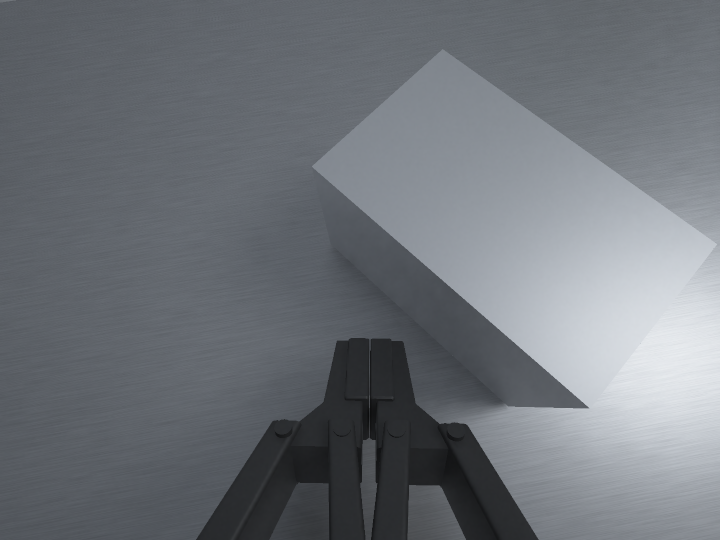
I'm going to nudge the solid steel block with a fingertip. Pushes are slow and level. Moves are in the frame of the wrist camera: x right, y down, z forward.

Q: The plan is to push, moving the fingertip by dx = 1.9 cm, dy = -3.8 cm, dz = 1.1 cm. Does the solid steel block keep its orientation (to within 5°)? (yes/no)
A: no

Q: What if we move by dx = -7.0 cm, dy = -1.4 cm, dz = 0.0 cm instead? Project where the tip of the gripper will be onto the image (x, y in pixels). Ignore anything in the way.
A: [162, 318]
